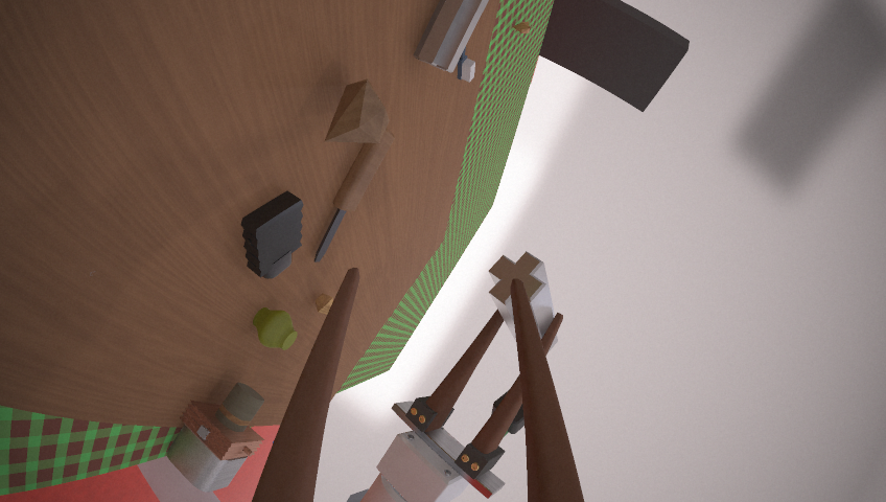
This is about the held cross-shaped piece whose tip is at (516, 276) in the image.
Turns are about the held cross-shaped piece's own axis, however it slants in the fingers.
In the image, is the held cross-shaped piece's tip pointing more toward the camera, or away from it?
Toward

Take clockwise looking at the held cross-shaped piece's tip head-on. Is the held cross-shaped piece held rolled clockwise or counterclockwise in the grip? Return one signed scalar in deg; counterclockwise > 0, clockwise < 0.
-5

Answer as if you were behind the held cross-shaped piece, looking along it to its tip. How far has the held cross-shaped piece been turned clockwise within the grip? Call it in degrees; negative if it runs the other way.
-5
